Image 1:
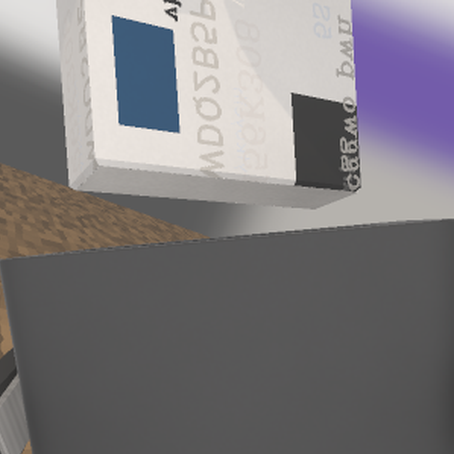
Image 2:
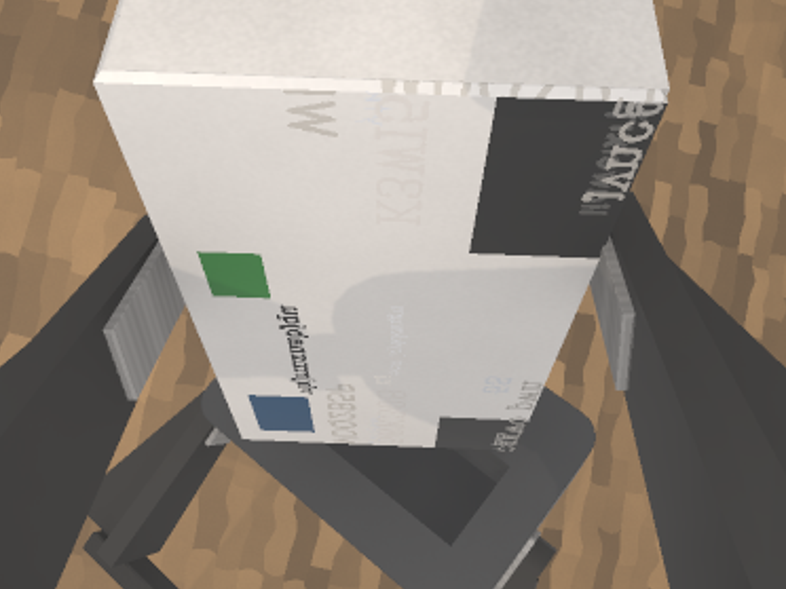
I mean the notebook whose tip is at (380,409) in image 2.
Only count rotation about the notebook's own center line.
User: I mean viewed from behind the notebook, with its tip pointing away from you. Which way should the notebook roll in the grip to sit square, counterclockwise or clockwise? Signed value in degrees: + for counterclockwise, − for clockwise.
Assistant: 1

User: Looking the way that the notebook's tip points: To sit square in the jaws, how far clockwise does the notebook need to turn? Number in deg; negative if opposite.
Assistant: -1

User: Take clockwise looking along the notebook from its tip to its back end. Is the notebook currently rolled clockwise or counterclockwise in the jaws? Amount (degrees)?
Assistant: 1° counterclockwise
